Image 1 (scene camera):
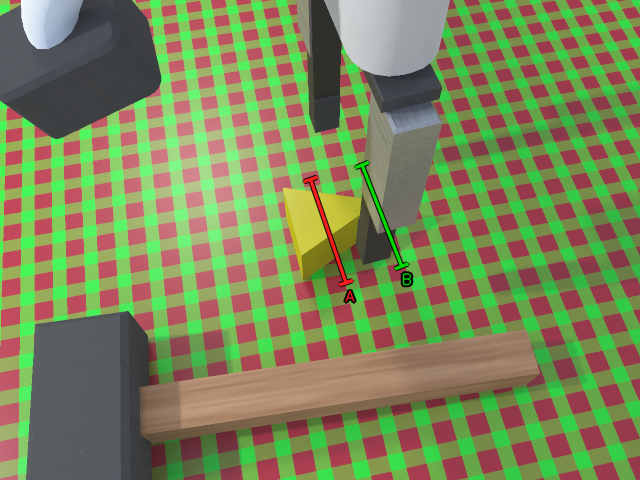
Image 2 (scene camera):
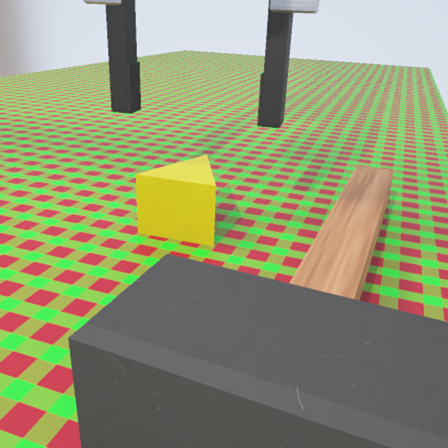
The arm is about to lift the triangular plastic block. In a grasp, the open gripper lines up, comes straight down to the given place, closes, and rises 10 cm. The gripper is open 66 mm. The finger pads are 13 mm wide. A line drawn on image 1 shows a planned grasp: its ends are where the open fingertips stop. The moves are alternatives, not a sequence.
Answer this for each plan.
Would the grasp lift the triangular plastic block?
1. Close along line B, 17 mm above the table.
Yes.
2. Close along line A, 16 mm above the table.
Yes.
